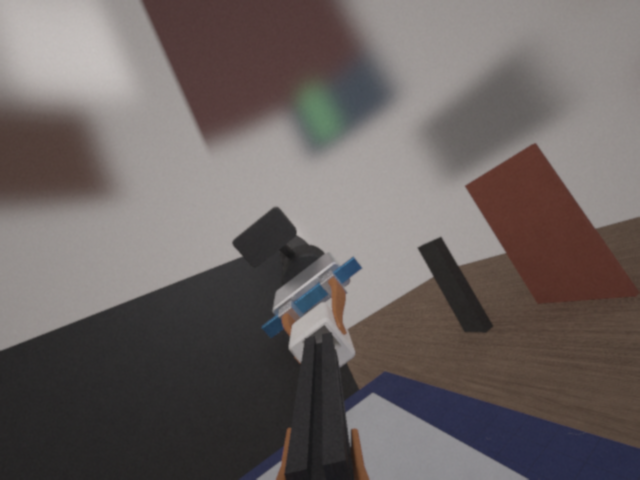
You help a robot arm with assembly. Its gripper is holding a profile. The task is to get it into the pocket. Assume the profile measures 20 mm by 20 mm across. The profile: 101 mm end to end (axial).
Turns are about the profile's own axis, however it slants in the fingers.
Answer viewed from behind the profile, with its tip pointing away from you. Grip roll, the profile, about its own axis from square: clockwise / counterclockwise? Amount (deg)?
13° counterclockwise
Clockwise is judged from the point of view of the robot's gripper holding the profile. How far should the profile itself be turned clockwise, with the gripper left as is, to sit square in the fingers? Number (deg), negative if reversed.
13
